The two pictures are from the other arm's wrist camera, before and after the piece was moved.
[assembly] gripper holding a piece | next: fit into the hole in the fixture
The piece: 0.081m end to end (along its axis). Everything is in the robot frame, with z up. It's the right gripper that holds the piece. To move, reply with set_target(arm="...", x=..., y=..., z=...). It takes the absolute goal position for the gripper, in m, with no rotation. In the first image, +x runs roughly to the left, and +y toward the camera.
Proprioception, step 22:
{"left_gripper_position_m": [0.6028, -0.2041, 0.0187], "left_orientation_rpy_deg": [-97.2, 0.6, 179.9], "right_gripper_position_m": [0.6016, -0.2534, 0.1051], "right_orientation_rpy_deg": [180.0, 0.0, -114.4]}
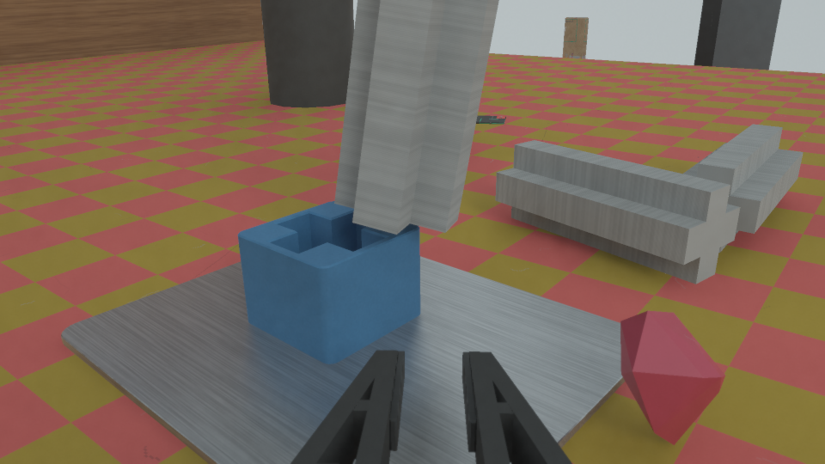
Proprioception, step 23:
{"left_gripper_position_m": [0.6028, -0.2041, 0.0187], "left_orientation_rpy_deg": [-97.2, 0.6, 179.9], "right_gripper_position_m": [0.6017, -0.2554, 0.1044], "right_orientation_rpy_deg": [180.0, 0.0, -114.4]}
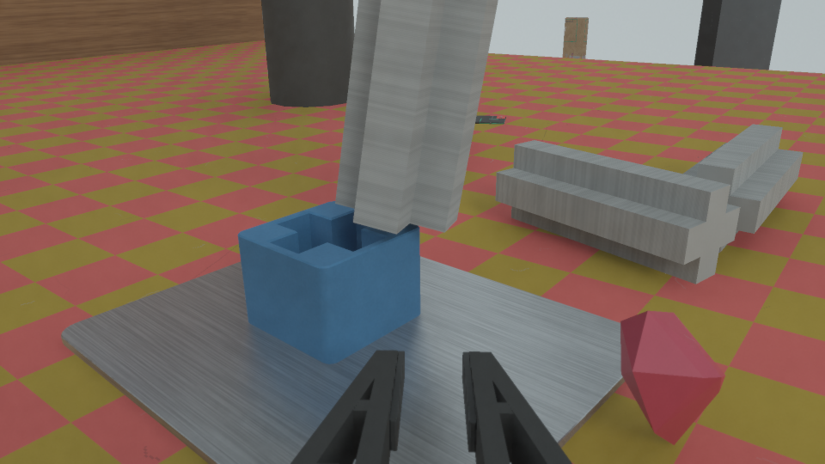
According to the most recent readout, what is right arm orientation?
[180.0, 0.0, -114.4]
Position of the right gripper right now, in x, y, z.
[0.6017, -0.2554, 0.1044]
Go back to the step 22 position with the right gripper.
set_target(arm="right", x=0.6016, y=-0.2534, z=0.1051)
